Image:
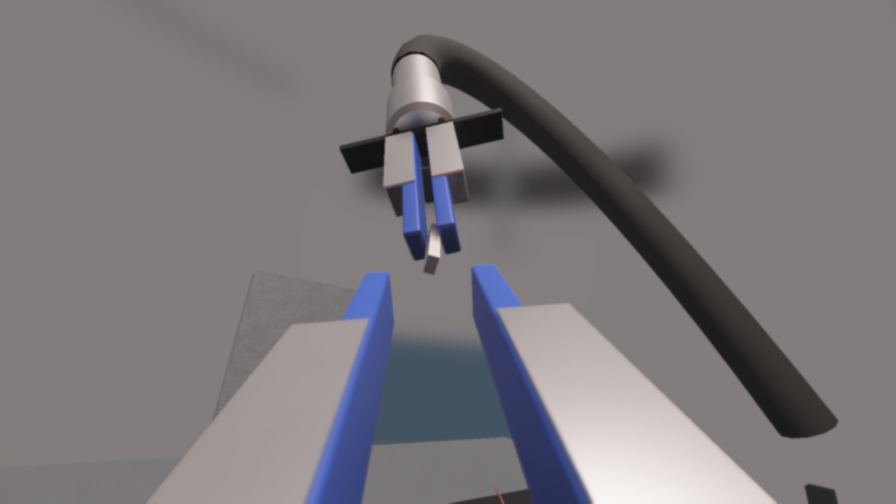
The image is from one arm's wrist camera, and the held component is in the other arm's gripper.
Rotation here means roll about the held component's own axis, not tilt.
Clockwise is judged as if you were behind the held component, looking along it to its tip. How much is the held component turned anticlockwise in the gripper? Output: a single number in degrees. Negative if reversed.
29

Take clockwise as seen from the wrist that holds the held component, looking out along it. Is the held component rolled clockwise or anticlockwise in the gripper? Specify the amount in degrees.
29 degrees anticlockwise

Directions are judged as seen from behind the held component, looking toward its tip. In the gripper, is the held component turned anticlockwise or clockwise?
Anticlockwise

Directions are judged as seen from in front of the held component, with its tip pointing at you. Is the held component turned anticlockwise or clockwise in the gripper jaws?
Clockwise
